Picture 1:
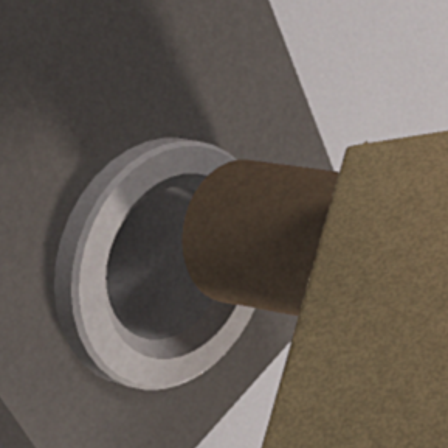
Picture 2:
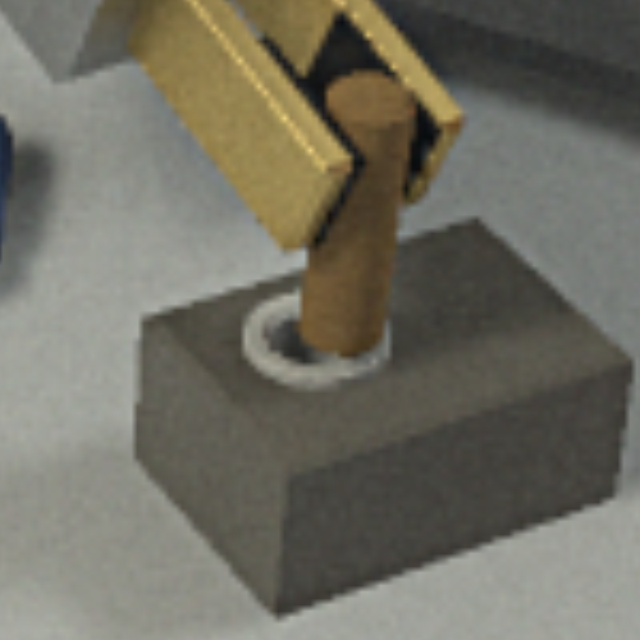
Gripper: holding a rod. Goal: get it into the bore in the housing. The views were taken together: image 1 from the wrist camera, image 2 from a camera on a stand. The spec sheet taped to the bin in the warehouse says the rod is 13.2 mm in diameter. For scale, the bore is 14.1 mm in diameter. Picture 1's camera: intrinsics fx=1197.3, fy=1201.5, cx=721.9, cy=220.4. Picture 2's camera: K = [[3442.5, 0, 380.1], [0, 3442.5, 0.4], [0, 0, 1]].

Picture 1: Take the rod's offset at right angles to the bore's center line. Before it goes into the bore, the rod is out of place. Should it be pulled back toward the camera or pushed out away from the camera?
Pulled back
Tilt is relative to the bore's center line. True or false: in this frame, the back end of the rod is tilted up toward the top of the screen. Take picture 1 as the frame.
True
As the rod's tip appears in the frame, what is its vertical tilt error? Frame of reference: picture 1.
Tip tilted down
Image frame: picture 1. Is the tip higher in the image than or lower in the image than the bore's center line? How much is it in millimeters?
higher, 4.1 mm
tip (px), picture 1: (226,229)
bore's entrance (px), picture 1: (182,266)
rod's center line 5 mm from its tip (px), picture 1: (269,236)
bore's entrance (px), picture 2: (317,333)
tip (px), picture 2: (340,336)
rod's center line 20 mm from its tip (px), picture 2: (354,229)
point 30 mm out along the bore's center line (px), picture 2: (331,170)
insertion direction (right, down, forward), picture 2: [-0.08, 0.86, 0.51]
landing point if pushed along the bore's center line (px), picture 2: (339,346)
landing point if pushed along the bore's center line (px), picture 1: (210,226)
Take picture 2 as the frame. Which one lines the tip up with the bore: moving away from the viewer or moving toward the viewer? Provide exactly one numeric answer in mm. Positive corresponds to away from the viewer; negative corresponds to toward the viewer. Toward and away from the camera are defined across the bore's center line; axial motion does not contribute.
3.0
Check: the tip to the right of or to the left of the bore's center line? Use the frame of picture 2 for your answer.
right
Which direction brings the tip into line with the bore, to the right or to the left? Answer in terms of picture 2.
left
